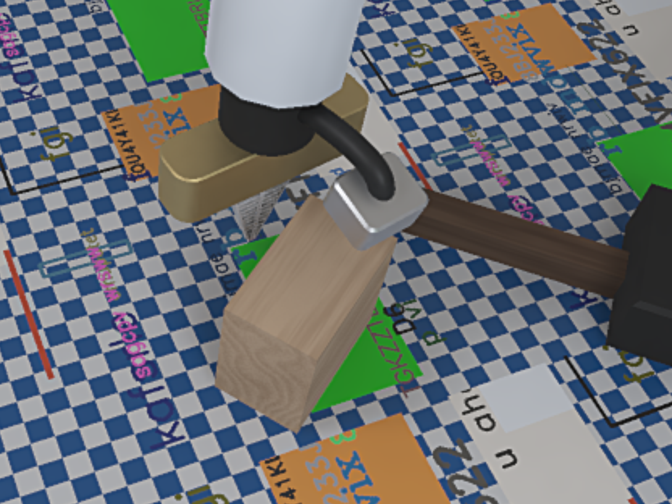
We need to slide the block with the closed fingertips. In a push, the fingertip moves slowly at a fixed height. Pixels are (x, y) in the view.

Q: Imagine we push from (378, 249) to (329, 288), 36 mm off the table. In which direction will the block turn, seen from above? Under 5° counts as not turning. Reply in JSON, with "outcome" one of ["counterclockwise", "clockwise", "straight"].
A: {"outcome": "straight"}
